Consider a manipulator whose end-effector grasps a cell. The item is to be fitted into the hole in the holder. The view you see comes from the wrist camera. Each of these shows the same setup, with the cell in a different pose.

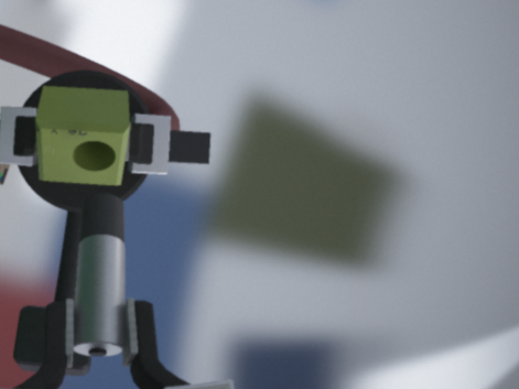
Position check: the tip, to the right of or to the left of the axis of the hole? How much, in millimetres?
3.8 mm right

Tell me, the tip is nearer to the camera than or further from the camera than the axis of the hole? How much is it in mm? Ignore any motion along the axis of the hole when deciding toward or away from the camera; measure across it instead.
1.6 mm further
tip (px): [102, 205]

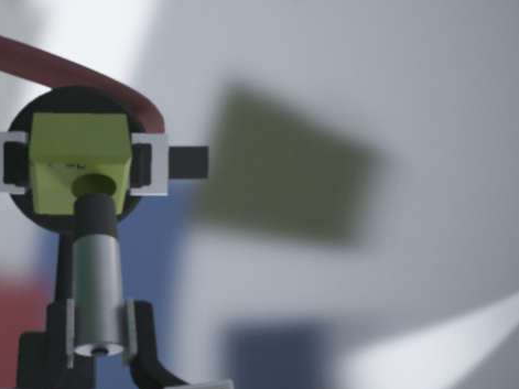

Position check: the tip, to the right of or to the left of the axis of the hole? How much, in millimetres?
0.0 mm

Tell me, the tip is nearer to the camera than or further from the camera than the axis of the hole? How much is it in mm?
0.5 mm further
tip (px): [94, 204]

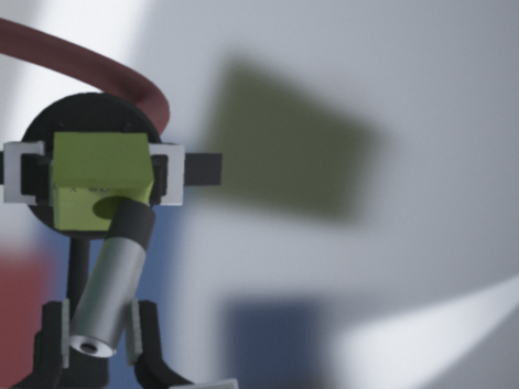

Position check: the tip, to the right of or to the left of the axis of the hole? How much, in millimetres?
7.1 mm right

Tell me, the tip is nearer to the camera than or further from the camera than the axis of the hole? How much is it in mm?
2.4 mm nearer
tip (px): [135, 214]

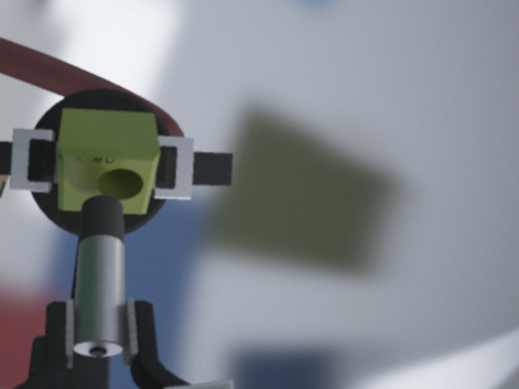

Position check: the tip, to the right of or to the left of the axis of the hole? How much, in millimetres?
6.2 mm left

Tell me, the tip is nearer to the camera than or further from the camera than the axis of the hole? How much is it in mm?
3.7 mm further
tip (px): [102, 207]

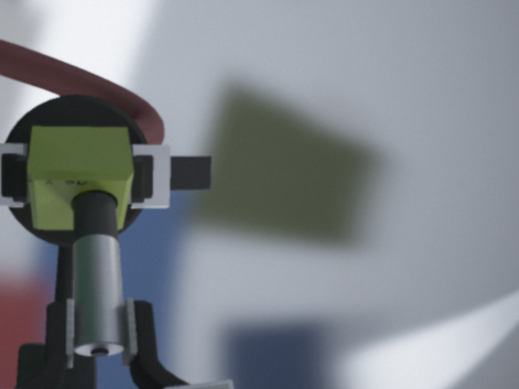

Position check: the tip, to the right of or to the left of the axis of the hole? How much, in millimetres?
0.0 mm

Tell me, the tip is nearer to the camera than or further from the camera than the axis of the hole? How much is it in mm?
0.0 mm
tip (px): [94, 204]

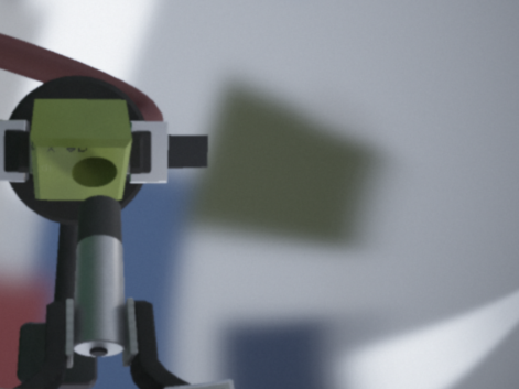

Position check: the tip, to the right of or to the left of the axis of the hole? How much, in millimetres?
1.2 mm right

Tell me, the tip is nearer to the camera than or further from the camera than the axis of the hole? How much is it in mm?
5.3 mm further
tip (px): [99, 208]

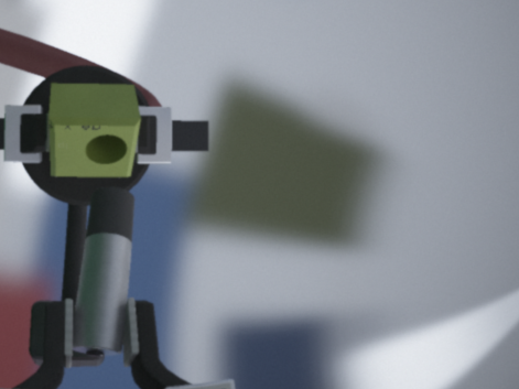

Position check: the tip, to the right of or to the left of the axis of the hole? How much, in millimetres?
0.9 mm right

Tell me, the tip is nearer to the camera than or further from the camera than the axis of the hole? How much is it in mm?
5.0 mm nearer
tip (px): [113, 197]

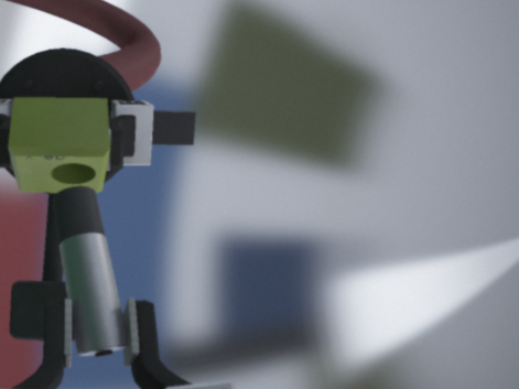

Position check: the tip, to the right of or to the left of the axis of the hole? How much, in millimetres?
0.2 mm right

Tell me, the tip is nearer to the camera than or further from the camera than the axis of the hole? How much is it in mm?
8.0 mm nearer
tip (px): [74, 196]
